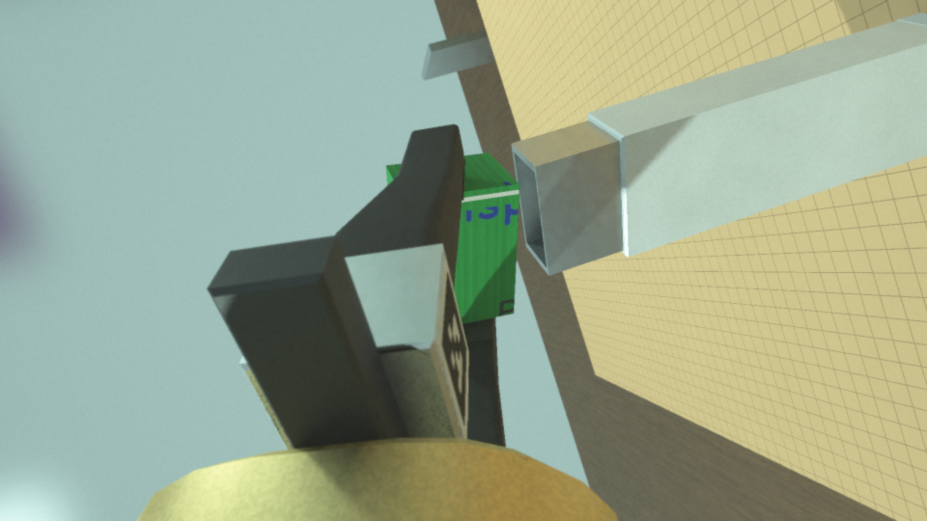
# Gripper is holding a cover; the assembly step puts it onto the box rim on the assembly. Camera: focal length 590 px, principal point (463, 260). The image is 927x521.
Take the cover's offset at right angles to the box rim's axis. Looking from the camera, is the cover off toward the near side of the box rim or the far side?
Far side

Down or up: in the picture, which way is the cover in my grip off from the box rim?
down

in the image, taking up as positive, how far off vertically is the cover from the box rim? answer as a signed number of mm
-3.5 mm

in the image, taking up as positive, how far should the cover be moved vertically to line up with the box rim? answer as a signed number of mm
+3.5 mm

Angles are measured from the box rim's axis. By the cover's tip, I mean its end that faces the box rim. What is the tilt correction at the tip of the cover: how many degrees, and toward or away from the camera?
6.6° toward the camera

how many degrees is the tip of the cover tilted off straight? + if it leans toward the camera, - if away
-6.6°

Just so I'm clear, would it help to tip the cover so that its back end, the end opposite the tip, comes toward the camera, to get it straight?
No

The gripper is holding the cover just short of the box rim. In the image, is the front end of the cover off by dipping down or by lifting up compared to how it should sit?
down

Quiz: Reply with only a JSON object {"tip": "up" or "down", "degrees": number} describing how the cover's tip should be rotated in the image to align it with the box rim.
{"tip": "up", "degrees": 8.2}
